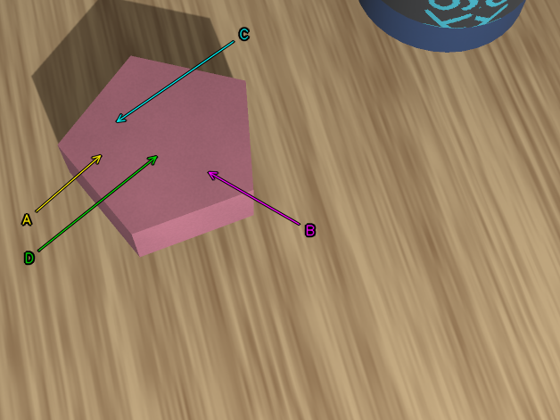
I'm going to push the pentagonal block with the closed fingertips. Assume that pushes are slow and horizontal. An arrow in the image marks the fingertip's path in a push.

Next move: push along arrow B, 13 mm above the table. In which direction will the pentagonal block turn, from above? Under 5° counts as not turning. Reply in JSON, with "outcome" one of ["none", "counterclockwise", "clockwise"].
{"outcome": "none"}
